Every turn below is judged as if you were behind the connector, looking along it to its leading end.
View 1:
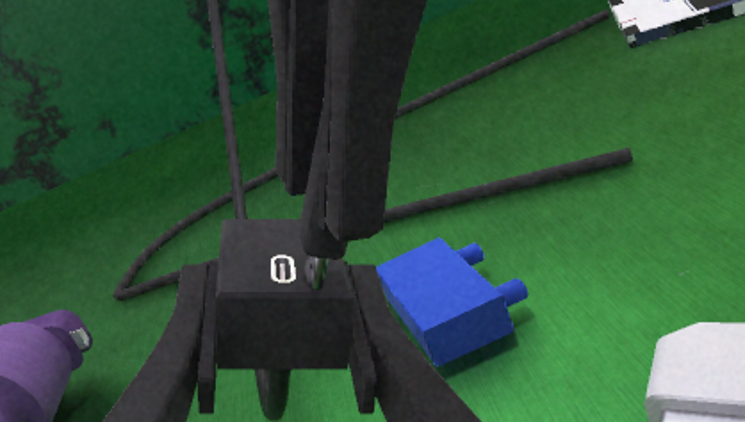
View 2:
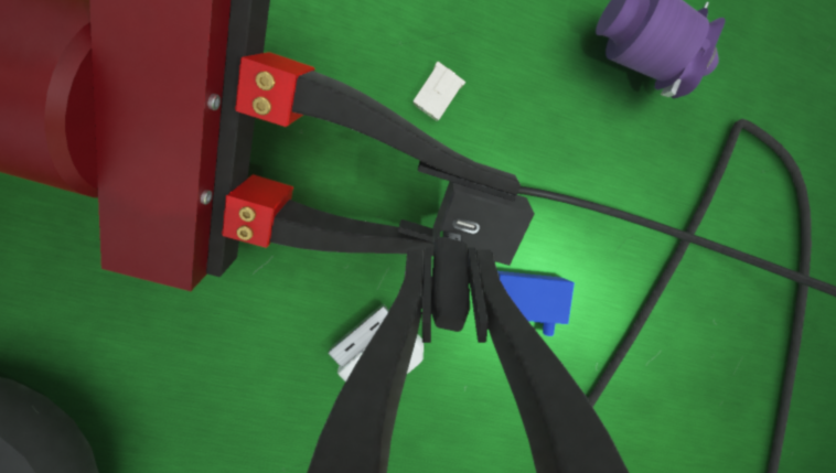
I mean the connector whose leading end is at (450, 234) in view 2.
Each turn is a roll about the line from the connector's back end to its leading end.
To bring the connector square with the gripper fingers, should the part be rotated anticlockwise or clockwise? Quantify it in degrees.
15° anticlockwise
